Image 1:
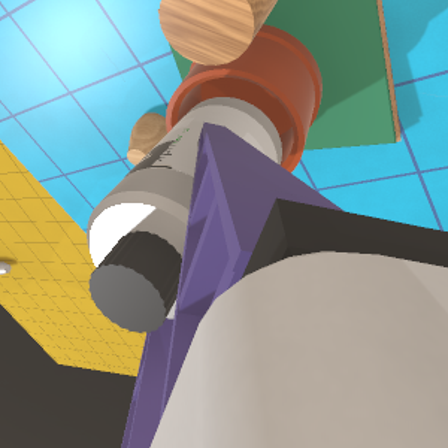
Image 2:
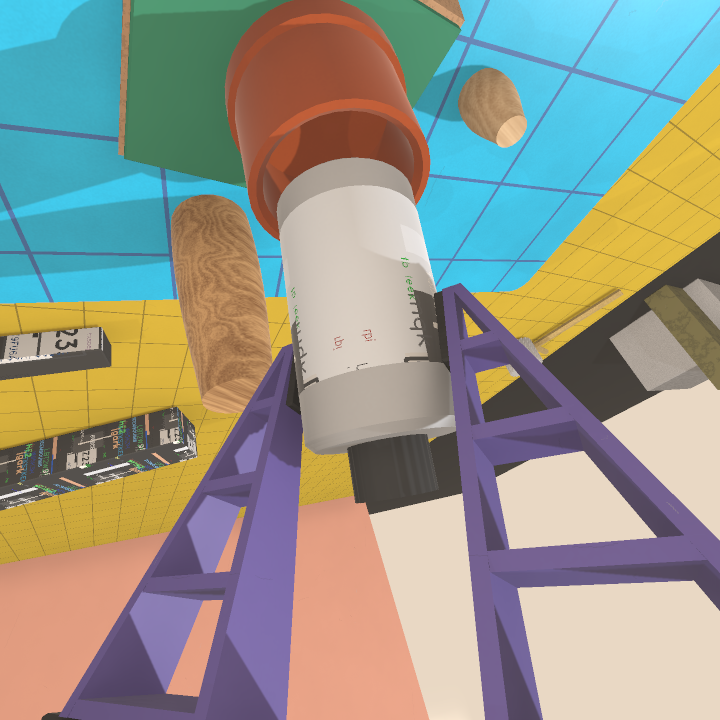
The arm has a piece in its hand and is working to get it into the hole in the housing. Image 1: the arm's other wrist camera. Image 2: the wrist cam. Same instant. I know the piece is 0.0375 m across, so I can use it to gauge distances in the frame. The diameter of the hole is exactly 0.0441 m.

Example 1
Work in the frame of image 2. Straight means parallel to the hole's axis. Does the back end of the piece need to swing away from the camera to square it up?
No

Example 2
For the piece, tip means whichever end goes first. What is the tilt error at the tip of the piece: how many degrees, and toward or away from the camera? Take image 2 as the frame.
6.0° toward the camera

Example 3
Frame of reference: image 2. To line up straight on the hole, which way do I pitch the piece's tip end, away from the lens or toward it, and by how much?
Away from the lens, 6.0°

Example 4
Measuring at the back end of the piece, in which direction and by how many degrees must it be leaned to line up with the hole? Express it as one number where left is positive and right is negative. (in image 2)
-5.5°

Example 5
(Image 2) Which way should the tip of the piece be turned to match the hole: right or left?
Left

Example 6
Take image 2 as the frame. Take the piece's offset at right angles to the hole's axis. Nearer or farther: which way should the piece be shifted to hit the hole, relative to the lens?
Farther
